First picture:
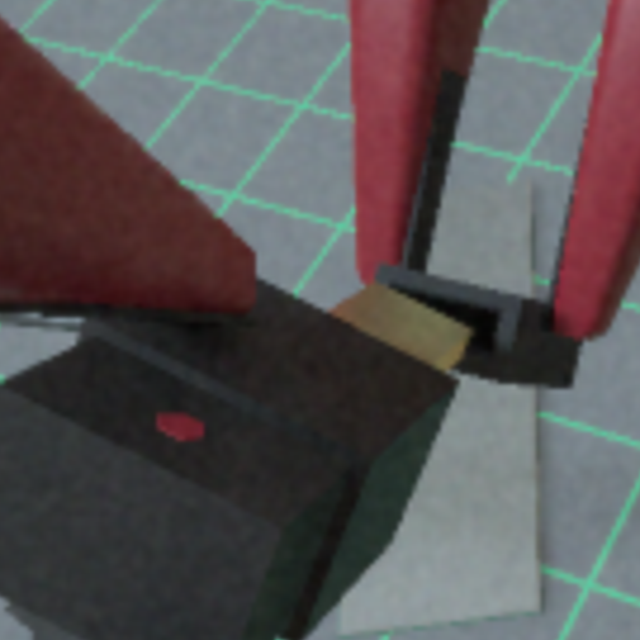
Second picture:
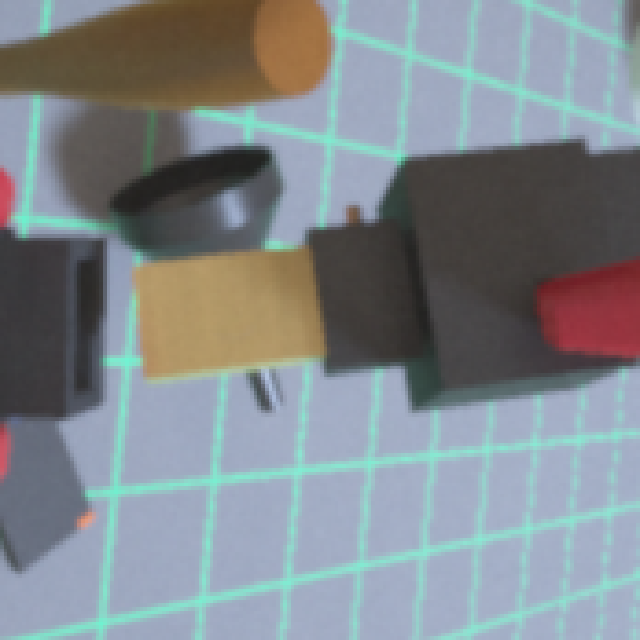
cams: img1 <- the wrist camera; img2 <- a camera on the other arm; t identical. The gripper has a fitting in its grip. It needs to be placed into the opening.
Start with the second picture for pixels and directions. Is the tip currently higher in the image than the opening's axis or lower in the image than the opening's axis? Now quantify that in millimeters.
higher, 0.1 mm
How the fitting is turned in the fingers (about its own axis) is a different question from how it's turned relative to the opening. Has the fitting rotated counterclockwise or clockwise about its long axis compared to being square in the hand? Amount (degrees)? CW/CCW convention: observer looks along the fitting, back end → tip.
clockwise, 27°
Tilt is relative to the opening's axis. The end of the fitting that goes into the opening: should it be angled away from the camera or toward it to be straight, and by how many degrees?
Away from the camera, 18°
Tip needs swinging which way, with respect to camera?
Away from the camera.
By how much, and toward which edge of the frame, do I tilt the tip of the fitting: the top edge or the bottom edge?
10° toward the top edge
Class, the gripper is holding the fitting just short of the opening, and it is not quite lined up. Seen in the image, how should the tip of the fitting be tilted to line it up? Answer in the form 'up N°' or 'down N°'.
up 10°
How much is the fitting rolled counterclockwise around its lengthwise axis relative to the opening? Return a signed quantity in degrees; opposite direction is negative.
-15
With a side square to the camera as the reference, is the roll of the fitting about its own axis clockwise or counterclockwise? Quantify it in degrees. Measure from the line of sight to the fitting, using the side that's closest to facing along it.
clockwise, 12°
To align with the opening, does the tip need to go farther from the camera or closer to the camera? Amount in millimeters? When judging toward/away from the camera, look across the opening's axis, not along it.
closer, 0.2 mm
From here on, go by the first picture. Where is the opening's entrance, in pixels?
x=439, y=322
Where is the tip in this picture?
x=418, y=319
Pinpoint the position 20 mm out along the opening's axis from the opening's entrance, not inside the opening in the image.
x=366, y=309
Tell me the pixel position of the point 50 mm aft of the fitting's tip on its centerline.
x=224, y=463
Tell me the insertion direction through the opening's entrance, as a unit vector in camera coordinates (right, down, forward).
[0.25, 0.04, 0.97]
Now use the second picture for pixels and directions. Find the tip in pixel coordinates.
x=138, y=325
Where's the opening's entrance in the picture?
x=87, y=324
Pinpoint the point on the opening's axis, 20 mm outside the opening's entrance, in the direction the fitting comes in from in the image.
x=250, y=331
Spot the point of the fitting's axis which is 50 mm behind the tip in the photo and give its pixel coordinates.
x=540, y=274
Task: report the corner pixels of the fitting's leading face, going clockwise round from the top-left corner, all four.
x=131, y=268, x=133, y=276, x=145, y=382, x=143, y=377
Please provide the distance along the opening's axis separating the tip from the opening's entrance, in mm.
6.4 mm
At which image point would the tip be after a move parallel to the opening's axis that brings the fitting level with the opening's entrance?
x=87, y=323
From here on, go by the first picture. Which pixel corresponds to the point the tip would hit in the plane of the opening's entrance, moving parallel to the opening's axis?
x=440, y=323
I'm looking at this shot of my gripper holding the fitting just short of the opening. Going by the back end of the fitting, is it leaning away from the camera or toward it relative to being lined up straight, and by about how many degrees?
Toward the camera, 7°
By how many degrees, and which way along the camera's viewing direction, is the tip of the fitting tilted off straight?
7° away from the camera
